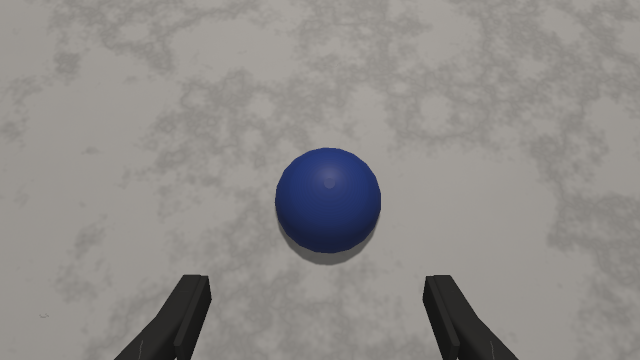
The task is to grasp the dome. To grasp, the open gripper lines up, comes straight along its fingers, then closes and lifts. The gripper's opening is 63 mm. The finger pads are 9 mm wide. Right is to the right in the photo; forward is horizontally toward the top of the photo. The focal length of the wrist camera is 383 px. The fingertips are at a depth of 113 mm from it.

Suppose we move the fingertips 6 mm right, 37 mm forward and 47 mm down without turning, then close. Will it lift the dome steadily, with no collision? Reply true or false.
false

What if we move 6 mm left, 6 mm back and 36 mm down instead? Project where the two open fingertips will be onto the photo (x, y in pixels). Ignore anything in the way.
[218, 310] and [384, 310]

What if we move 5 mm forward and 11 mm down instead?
[220, 273] and [413, 273]

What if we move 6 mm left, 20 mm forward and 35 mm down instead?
[223, 242] and [381, 242]

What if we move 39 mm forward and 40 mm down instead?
[243, 199] and [390, 199]

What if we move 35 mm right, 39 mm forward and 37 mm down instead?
[324, 198] and [474, 198]

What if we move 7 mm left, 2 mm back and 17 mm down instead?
[203, 297] and [391, 298]
